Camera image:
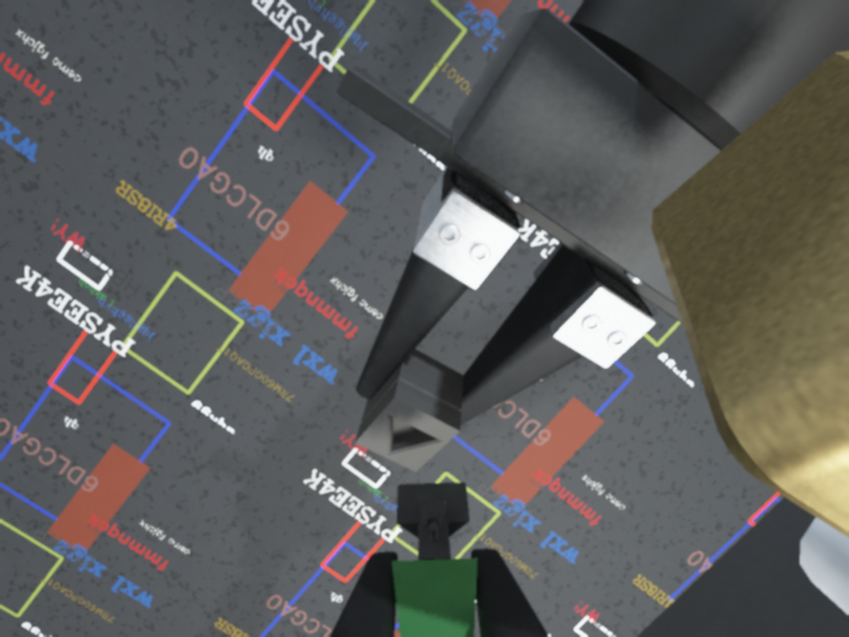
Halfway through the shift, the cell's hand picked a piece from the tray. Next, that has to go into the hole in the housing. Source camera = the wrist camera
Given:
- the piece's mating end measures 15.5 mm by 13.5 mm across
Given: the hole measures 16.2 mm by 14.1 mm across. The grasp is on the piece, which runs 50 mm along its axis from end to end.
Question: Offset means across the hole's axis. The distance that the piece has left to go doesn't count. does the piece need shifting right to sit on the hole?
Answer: no
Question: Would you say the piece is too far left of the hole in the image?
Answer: No
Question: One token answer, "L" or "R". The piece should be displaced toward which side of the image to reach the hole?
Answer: L
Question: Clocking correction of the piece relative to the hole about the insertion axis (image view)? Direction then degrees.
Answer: CW 33 deg
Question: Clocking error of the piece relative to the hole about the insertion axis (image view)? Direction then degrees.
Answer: CCW 33 deg
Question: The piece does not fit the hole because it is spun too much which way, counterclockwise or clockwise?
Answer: counterclockwise
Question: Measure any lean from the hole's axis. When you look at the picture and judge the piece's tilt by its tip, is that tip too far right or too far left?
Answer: The tip is too far left.
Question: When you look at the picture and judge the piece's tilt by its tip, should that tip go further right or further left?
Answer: The tip should go further right.
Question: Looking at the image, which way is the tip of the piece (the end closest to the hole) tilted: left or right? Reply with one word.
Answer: left
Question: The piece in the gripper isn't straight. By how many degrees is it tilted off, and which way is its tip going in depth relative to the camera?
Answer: 4°, tip toward the camera
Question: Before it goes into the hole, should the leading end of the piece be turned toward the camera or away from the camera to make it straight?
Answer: away
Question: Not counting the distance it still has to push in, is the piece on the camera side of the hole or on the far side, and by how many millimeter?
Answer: On the camera side, 11 mm.
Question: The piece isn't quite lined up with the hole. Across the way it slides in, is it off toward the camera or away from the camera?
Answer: toward
